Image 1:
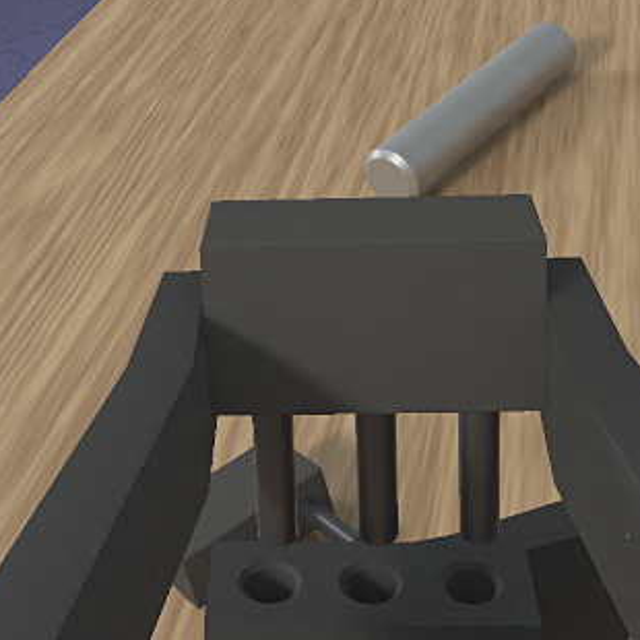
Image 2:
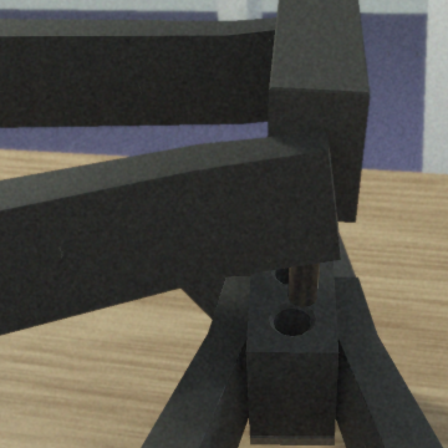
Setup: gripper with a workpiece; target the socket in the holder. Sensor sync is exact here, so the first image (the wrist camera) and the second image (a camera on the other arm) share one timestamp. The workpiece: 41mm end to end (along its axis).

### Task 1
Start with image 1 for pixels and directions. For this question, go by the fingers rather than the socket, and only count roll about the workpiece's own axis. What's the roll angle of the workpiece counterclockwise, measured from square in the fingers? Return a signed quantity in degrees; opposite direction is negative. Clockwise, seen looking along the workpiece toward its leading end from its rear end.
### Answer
0
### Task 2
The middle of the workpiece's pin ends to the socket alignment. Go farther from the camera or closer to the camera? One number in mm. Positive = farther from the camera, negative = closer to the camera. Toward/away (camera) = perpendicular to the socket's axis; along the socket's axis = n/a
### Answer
-1.9
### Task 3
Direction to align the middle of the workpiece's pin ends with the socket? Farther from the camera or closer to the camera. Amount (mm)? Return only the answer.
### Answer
1.9 mm closer
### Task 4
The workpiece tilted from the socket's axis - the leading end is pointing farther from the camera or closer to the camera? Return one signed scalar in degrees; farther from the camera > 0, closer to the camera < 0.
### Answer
-3
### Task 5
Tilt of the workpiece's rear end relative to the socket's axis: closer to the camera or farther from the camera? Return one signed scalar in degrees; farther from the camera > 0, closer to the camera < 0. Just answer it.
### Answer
3
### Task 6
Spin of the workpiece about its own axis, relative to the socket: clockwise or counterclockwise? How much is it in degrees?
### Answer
1° clockwise
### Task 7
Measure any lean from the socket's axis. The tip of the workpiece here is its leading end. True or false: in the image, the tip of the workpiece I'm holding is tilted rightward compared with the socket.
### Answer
True
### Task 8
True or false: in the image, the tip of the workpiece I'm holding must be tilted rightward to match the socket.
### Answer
False
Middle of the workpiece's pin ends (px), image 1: [378, 533]
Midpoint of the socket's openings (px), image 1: [370, 581]
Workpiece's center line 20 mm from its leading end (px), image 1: [375, 384]
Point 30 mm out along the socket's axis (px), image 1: [375, 362]
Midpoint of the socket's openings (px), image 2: [292, 270]
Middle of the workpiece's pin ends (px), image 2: [303, 250]
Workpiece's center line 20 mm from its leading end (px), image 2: [310, 152]
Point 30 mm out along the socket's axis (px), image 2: [292, 127]
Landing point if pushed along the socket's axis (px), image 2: [303, 273]
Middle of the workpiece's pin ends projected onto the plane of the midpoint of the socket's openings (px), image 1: [377, 571]
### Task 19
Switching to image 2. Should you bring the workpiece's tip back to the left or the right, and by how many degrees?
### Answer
The right, 3°
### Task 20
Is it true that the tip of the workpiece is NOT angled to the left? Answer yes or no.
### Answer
no
